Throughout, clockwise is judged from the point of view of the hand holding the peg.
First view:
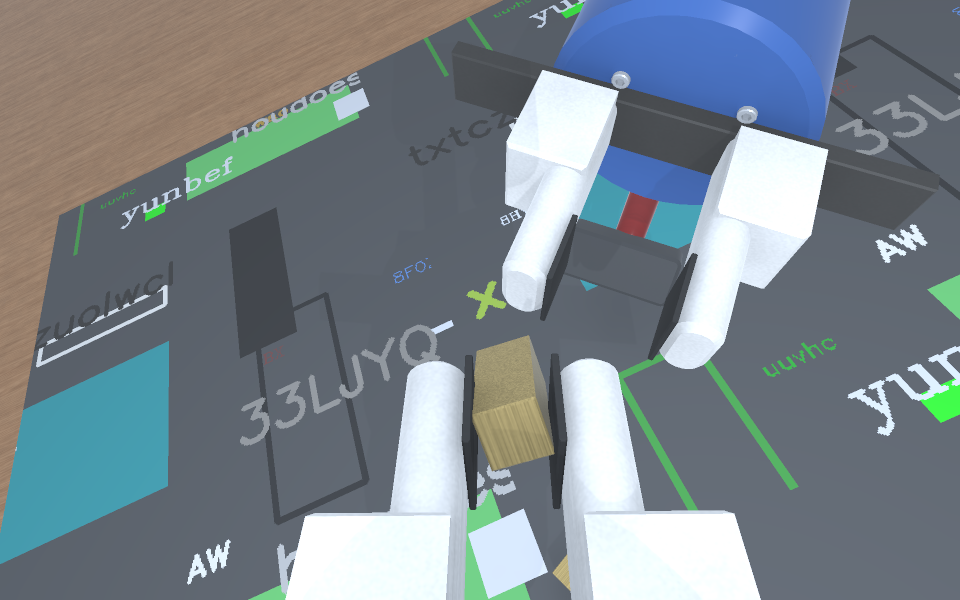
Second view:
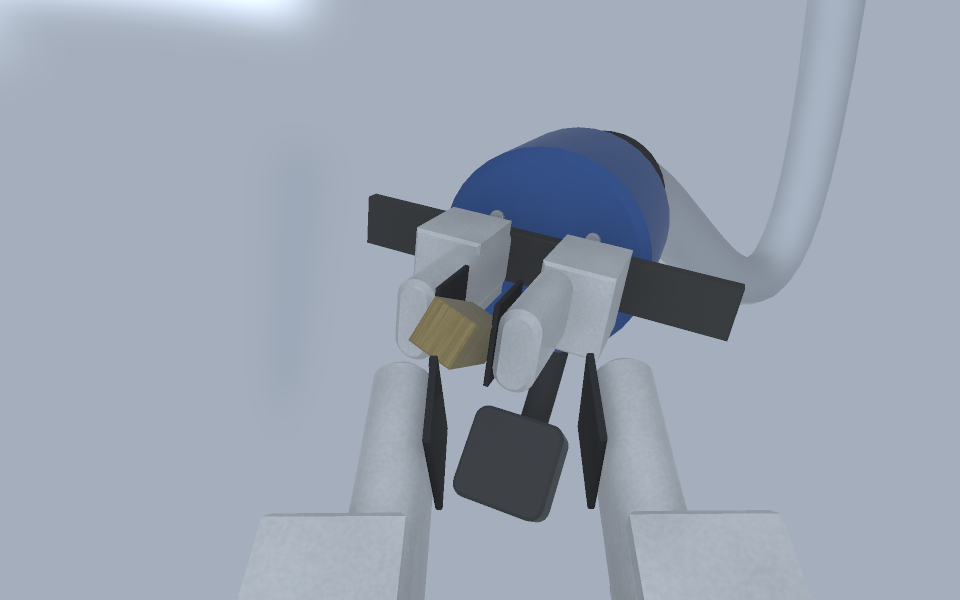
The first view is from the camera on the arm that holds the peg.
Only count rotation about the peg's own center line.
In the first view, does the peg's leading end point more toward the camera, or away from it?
away

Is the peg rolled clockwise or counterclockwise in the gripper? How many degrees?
counterclockwise, 17°

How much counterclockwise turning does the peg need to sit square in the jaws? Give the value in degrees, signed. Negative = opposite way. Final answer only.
-17
